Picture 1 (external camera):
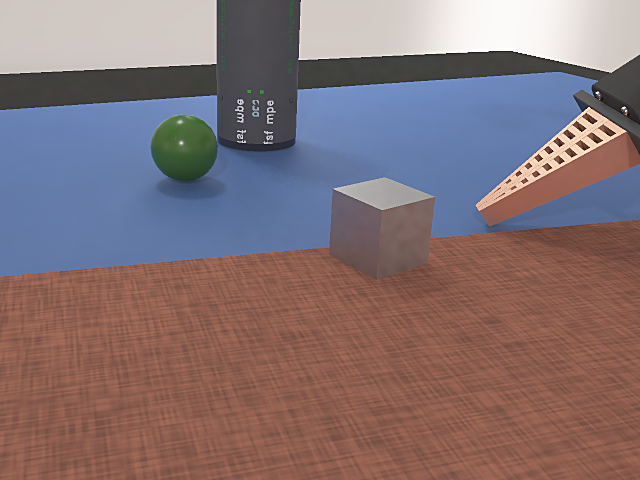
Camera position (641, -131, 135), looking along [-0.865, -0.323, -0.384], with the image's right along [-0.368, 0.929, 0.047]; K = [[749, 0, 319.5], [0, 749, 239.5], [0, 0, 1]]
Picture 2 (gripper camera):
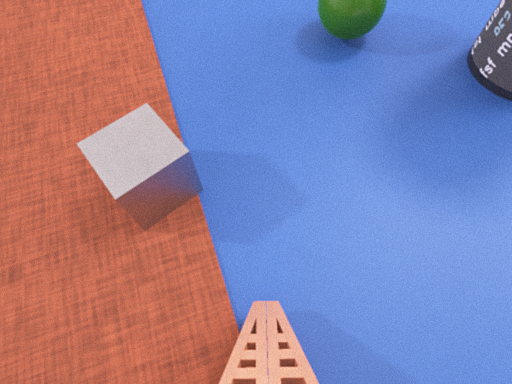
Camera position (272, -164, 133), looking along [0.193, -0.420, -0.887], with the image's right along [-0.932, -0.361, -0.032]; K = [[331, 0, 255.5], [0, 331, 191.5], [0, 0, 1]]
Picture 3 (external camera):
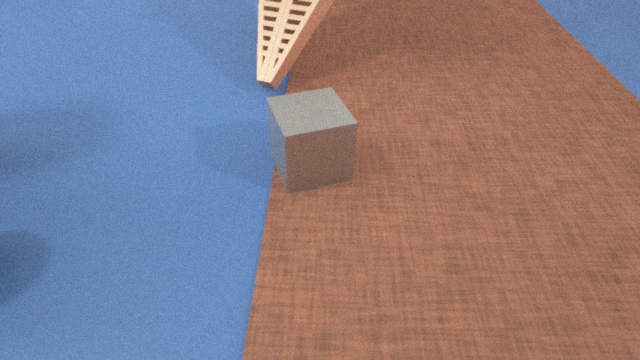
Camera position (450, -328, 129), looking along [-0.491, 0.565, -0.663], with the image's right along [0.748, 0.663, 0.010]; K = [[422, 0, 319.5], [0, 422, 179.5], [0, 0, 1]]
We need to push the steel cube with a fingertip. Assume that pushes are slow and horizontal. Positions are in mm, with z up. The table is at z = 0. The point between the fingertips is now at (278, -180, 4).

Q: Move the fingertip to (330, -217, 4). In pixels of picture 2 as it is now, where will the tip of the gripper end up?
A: (187, 185)

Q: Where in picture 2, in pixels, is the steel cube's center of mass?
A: (145, 168)

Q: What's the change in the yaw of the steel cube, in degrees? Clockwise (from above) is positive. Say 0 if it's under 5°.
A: -16

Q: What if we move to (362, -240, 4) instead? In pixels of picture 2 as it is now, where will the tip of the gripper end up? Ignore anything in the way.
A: (149, 128)

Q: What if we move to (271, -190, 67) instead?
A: (314, 235)
